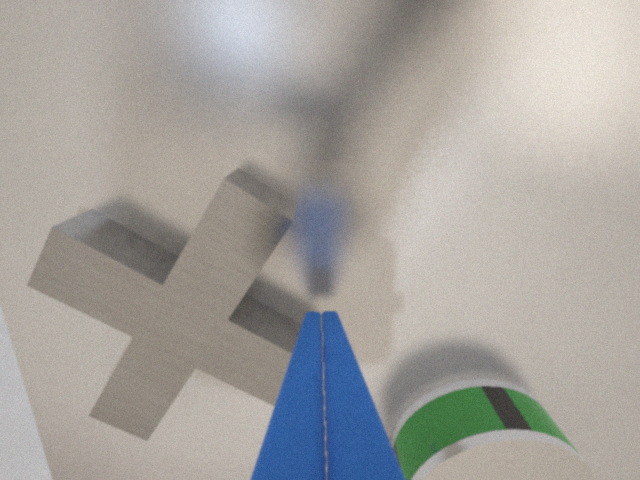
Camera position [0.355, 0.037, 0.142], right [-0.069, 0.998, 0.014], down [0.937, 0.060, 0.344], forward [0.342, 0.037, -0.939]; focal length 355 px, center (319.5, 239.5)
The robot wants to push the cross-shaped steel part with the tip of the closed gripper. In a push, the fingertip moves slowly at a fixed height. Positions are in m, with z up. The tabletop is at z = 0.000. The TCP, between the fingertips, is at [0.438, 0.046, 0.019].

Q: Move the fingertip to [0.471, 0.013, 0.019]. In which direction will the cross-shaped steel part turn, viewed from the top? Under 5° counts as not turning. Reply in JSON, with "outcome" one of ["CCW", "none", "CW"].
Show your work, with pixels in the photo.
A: The push goes from [321, 327] to [242, 388].
In the photo, it goes mostly left.
The center of mass is at [190, 312]. Projected to the push's height, it's at [184, 321].
The push's line passes below the center of mass.
Pushing left, below the center of mass, turns it clockwise.
Answer: {"outcome": "CW"}

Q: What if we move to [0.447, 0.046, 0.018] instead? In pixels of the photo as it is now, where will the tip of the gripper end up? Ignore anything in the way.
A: [320, 344]
